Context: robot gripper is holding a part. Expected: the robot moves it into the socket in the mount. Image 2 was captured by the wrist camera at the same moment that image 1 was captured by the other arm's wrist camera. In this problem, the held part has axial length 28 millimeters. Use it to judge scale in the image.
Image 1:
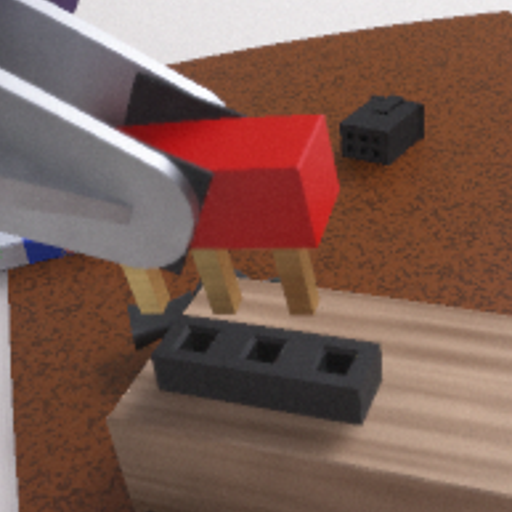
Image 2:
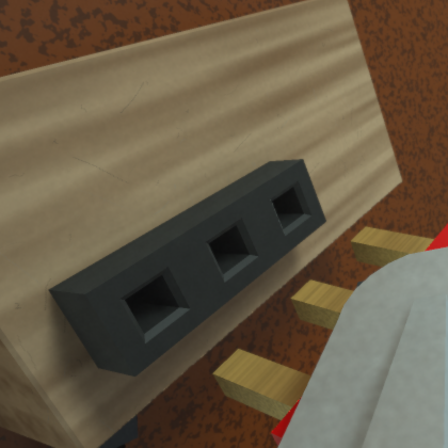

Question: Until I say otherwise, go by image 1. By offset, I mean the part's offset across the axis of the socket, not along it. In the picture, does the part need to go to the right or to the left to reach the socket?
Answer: It needs to go to the right.

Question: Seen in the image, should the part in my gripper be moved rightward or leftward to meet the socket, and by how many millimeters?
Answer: Rightward, 4.5 mm
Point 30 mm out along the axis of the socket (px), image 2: (417, 257)
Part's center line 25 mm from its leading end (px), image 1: (181, 165)
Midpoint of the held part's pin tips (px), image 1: (227, 306)

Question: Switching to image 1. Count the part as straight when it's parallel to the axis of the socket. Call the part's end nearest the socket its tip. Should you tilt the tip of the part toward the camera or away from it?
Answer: toward
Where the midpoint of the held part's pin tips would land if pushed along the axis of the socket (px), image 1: (238, 369)
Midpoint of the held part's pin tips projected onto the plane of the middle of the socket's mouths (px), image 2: (239, 293)
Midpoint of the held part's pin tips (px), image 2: (305, 299)
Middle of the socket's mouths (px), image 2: (233, 249)
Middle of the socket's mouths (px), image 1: (264, 348)

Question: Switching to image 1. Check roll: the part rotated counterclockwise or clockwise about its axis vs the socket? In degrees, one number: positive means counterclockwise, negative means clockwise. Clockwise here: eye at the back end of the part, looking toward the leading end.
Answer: 4.6

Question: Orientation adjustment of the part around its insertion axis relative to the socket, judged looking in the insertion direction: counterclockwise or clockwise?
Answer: clockwise

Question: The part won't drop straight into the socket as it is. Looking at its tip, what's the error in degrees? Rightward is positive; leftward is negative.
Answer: +6.7°

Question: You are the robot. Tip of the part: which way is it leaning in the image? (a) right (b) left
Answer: a

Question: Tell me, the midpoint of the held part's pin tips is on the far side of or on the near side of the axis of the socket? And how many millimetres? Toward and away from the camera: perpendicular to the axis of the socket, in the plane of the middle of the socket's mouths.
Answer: Near side, 4.3 mm

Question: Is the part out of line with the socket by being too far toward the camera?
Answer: Yes
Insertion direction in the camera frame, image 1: [0.09, 0.71, 0.69]

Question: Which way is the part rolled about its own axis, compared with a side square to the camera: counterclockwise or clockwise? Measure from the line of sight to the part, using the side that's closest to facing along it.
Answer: Clockwise
